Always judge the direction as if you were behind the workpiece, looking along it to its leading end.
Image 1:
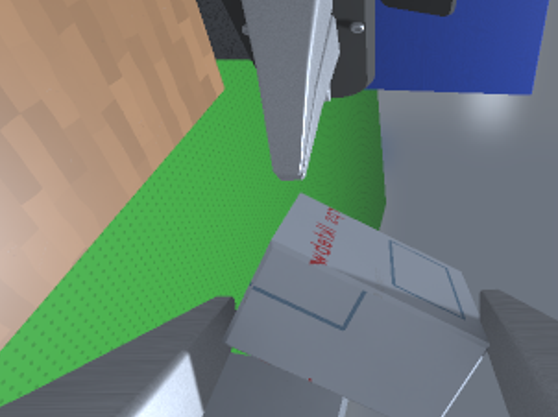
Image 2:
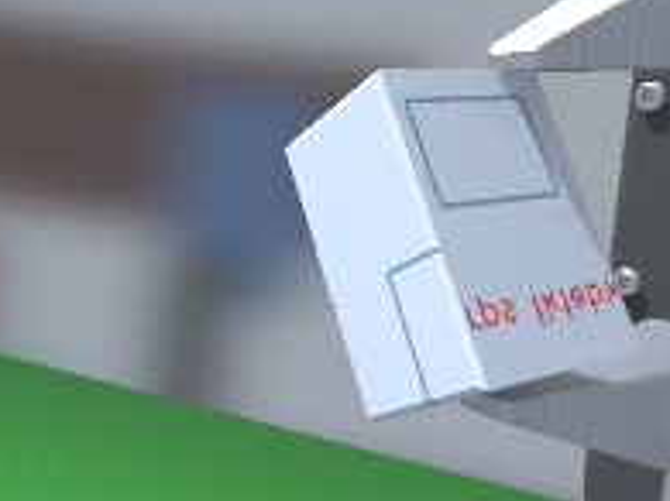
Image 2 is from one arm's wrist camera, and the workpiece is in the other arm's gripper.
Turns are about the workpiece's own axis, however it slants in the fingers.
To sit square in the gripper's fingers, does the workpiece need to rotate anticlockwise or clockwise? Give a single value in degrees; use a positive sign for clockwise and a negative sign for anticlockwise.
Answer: -29
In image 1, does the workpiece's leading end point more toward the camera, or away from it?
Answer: away
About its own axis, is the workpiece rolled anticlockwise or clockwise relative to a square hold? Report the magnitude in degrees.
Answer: 29 deg clockwise
